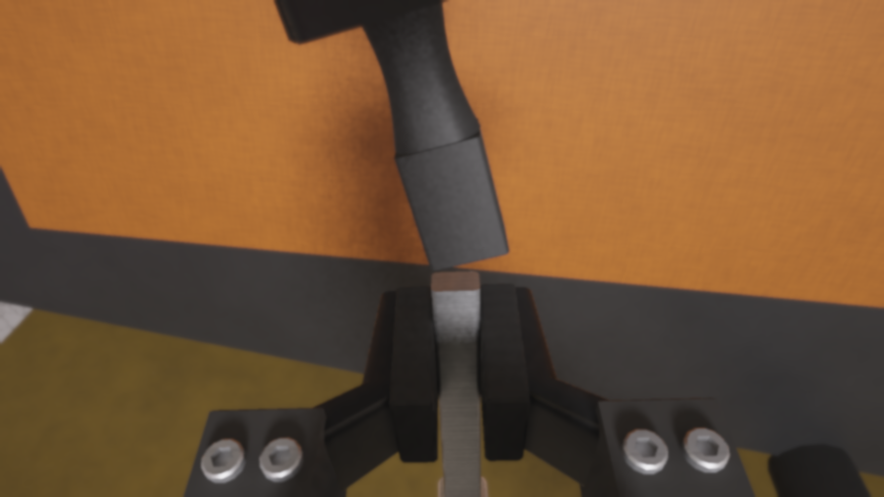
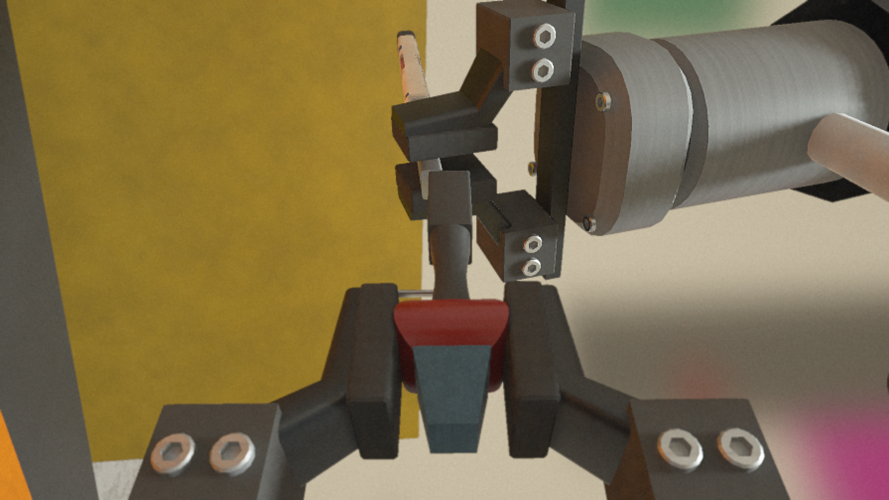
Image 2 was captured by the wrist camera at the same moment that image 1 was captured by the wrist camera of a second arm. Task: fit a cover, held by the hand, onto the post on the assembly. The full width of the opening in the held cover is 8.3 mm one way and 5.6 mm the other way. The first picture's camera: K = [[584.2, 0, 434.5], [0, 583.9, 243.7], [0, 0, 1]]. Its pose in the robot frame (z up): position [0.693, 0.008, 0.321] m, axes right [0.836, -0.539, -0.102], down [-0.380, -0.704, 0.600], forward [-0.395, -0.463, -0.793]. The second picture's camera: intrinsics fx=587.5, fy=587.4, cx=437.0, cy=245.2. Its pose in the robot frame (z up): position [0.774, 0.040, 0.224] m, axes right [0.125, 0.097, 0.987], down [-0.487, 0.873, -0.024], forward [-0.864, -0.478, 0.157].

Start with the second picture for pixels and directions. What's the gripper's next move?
Swing the cover's tail end 7° right and 12° closer to the camera, pivoting on its leading end. Move the cover 0.37 cm left and 0.18 cm farther from the camera. Then guide it straight on.

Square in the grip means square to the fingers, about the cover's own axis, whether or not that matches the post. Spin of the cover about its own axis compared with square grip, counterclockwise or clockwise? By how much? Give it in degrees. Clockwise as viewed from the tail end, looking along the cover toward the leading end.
0°
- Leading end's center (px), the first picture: [469, 248]
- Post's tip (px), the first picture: [455, 281]
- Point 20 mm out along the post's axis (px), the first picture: [451, 174]
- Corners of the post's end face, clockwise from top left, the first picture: [431, 272], [478, 271], [480, 290], [431, 292]
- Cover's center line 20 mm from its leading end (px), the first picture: [434, 127]
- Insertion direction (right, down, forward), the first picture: [0.05, 0.83, 0.55]
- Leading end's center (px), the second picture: [449, 190]
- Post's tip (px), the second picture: [432, 184]
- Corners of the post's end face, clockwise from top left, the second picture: [420, 170], [442, 169], [443, 198], [422, 199]
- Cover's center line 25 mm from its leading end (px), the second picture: [450, 267]
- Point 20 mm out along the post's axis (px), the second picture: [439, 223]
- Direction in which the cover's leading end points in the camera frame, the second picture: [0.00, -0.70, 0.71]
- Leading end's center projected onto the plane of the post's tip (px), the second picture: [445, 175]
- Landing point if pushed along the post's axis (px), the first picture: [470, 293]
